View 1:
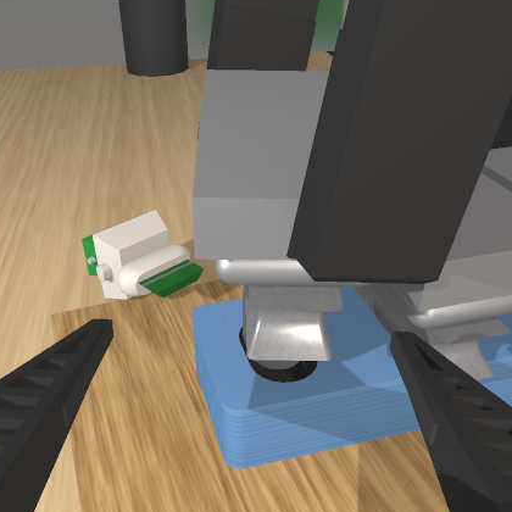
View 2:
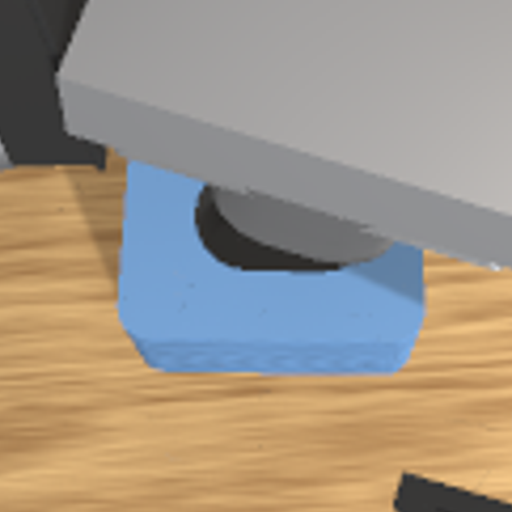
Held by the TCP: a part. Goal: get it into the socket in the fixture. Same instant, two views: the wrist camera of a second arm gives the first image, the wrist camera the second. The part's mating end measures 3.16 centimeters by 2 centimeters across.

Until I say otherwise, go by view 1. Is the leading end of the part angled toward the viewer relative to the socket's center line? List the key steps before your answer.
If it were straight, the part would be seen about 51° from end-on
It's seen about 44° from end-on
Its upper end leans 51 - 44 = 7° toward the viewer, so its leading end points away from the viewer
So: no

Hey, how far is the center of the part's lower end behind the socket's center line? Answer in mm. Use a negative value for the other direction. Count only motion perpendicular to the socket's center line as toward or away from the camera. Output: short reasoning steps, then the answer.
View 1: leading end at (275, 338), socket at (276, 347)
View 2: leading end at (303, 211), socket at (287, 214)
Let g be the gap along the axis, d the offset away from view 1's camera, and s the offset to the right in view 1
s ≈ -0.5 mm
In view 1 it looks 2.4 mm out along the axis: 0.77 g + 0.64 d = 2.4
In view 2 it looks 2.7 mm across the axis (right is positive): -0.92 d + 0.4 s = 2.7
Solving: g = 5.7 mm, d = -3.2 mm
So: -3.2

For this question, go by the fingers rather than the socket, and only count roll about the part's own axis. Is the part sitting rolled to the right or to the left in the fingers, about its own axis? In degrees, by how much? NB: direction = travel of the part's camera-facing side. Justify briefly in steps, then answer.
Across its leading end, its midline runs from (250, 338) to (301, 339)
Square in the fingers, that would run from (251, 343) to (299, 334)
So it's rolled about 16° to the left
So: 16° left

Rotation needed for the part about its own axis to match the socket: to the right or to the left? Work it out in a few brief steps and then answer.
Across its leading end, its midline runs from (250, 338) to (301, 339)
Matched to the socket, that would run from (251, 343) to (299, 334)
So it's rolled about 15° to the left
So: right
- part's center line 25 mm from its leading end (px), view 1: (282, 273)
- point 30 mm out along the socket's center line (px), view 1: (280, 262)
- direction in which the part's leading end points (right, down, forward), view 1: [-0.01, 0.70, 0.71]
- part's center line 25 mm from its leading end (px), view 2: (326, 148)
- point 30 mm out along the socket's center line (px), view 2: (283, 140)
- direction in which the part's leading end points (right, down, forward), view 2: [-0.10, 0.36, 0.93]
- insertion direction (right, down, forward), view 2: [0.04, 0.36, 0.93]
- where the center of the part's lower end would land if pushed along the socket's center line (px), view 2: (303, 223)
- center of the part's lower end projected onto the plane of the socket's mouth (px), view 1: (275, 353)

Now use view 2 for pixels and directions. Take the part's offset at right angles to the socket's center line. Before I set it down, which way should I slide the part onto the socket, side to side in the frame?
Left

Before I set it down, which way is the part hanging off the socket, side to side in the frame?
Right
